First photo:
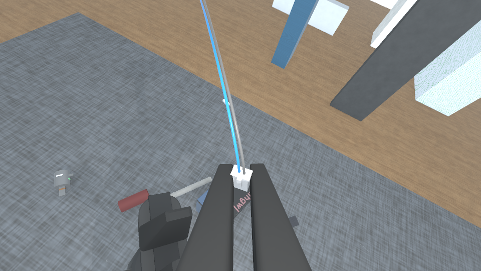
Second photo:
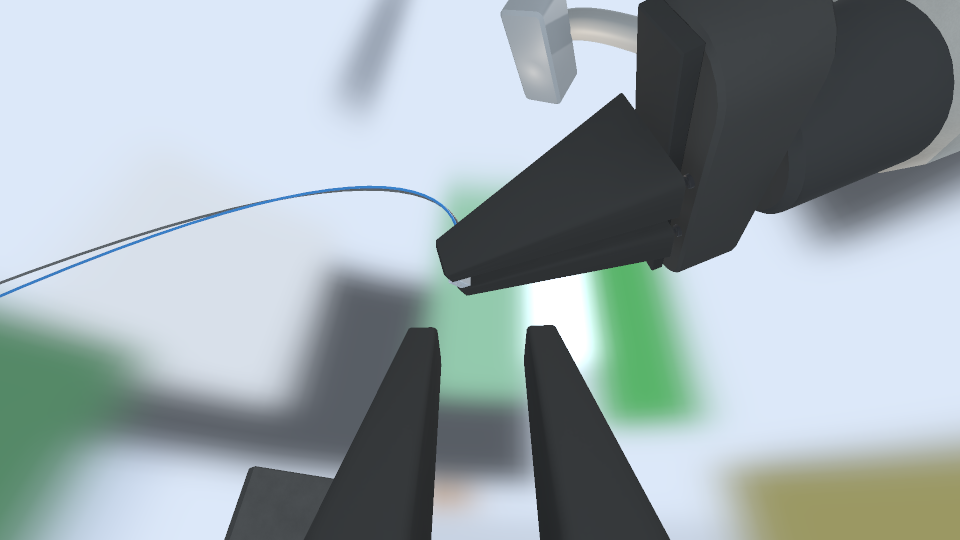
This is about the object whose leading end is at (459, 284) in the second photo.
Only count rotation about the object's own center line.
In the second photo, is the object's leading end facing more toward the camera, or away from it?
Toward
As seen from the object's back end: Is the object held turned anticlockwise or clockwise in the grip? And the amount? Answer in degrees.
21° clockwise
